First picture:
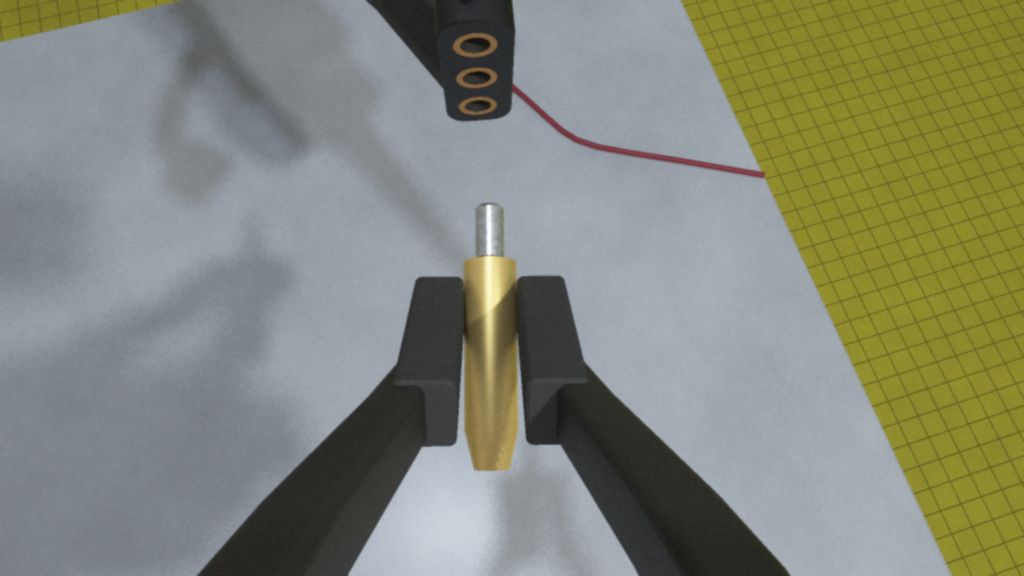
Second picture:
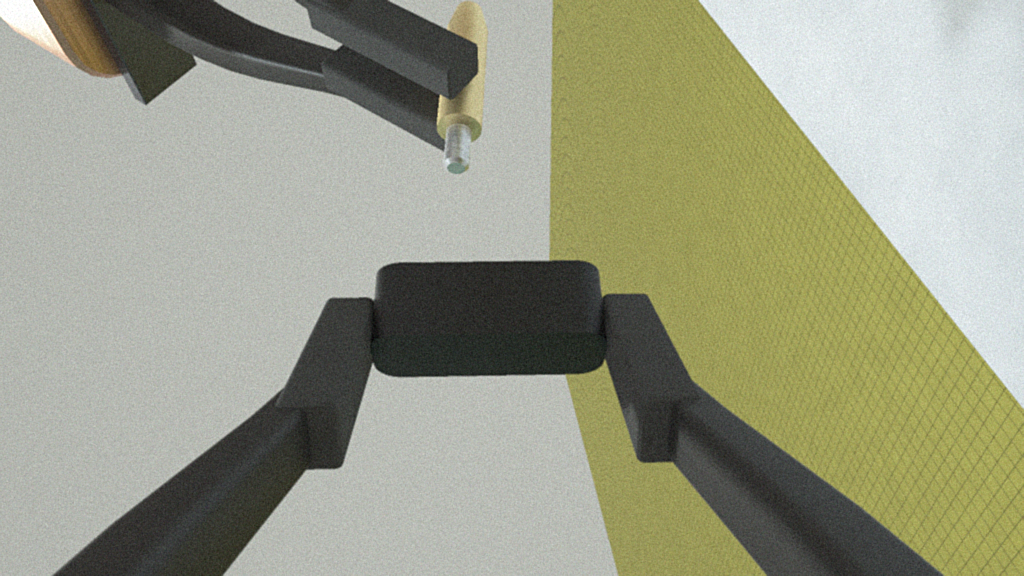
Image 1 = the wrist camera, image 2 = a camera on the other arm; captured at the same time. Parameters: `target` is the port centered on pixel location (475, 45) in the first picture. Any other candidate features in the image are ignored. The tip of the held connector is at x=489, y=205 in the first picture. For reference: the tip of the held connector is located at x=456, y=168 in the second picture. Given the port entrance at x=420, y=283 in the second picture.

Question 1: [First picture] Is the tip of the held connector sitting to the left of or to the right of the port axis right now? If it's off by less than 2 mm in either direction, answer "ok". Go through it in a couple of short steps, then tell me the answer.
Tip at x=489, y=205, port at x=475, y=45
Gap along the axis ≈ 29.9 mm
Pushed straight in, it lands at x=476, y=62
Its miss has a component of 0.2 px right
Scale that way ≈ 5.15 px/mm
Offset = 0.2 / 5.15 = 0.0 mm
So: ok
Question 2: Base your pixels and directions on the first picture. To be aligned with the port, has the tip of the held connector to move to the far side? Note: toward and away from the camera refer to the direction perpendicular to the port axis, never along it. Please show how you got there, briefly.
The first picture: tip at x=489, y=205, port at x=475, y=45
The second picture: tip at x=456, y=168, port at x=420, y=283
Let g be the gap along the axis, d the offset away from the first picture's camera, and s the offset to the right in the first picture
s ≈ 0.0 mm
In the first picture it looks 29.1 mm out along the axis: 0.87 g + 0.5 d = 29.1
In the second picture it looks 6.4 mm across the axis (right is positive): 1.0 d + 0.08 s = 6.4
Solving: g = 29.8 mm, d = 6.4 mm
So: no
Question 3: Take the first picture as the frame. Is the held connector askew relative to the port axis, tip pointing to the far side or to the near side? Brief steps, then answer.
If it were straight, the held connector would be seen about 71° from end-on
It's seen about 74° from end-on
Its back end leans 74 - 71 = 3° to the far side, so its tip points to the near side
So: near side
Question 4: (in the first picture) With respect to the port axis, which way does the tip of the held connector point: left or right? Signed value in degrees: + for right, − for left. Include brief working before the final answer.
Tip at x=489, y=205
30 mm back along its center line: x=490, y=363
If it were straight, that would be at x=503, y=362
The difference has a component of 12.5 px left
At about 5.49 px/mm, that's 12.5 / 5.49 = 2.3 mm
Its back end leans asin(2.3 / 30) = 4° that way, so its tip points right
So: 4
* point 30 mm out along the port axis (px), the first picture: x=488, y=194
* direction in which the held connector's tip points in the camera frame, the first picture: [-0.01, -0.99, 0.17]
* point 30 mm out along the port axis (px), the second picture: x=425, y=167
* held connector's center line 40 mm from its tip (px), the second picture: x=466, y=37
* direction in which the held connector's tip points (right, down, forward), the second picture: [-0.03, 0.86, -0.52]
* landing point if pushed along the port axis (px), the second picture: x=454, y=283
